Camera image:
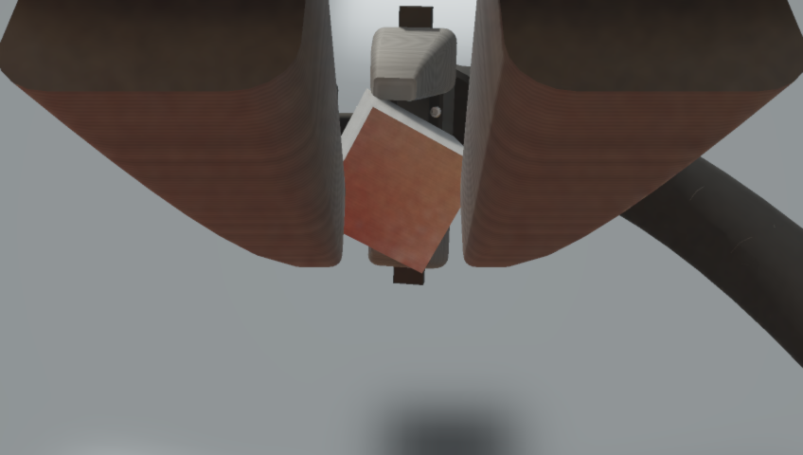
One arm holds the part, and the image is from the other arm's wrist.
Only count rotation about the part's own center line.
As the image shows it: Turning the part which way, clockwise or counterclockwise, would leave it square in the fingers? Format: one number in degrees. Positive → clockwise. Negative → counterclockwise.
-28
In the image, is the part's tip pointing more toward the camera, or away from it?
toward
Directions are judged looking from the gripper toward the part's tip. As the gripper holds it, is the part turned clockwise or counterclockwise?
counterclockwise
